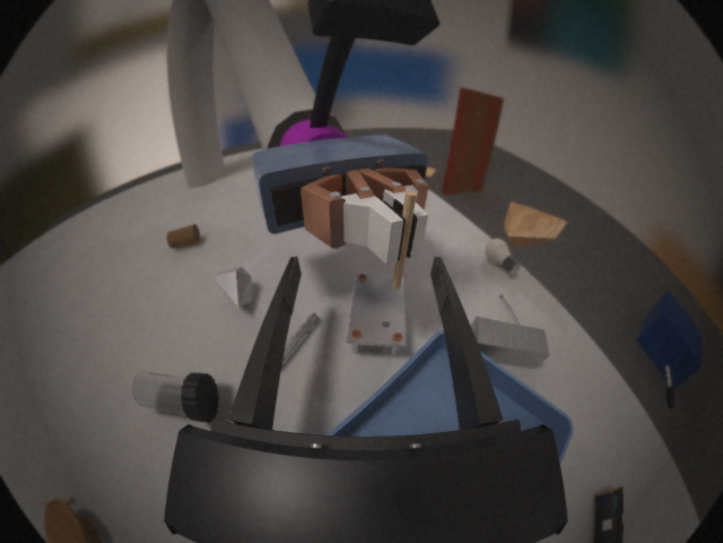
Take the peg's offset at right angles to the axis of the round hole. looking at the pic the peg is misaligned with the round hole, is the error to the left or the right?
to the right

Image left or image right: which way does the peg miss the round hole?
Image right
